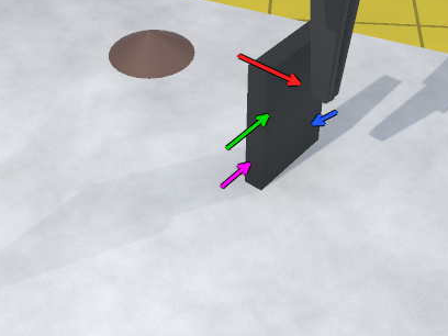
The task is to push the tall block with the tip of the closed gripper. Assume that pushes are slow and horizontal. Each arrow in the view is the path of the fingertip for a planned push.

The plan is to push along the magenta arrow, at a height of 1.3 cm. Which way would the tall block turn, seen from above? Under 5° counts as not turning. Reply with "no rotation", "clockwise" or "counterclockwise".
no rotation
